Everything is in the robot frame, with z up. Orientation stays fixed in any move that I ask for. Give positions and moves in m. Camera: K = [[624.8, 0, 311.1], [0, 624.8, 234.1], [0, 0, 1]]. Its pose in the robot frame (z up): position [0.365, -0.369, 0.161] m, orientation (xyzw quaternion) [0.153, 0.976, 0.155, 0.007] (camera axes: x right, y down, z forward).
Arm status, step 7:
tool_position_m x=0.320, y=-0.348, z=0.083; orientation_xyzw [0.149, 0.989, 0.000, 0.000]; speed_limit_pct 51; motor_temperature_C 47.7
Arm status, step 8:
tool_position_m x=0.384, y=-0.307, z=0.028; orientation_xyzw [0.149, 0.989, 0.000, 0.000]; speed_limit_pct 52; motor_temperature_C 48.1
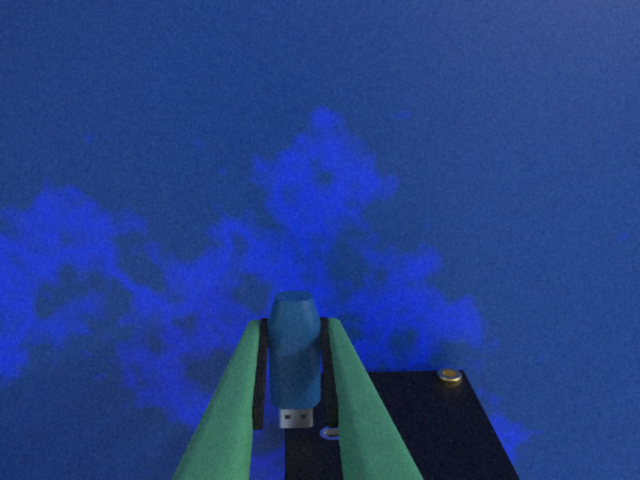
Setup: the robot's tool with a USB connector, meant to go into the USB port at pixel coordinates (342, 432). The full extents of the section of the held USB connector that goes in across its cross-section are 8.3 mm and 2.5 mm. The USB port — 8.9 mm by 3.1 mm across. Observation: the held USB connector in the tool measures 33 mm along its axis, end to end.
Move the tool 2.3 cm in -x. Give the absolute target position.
x=0.361, y=-0.307, z=0.028
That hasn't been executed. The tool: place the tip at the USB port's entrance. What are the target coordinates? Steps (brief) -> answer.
Now at x=0.384, y=-0.307, z=0.028
Move by x=-0.010, y=0.005, z=0.000
x: 0.384 - 0.010 = 0.374
y: -0.307 + 0.005 = -0.302
z: 0.028 + 0.000 = 0.028
So: x=0.374, y=-0.302, z=0.028
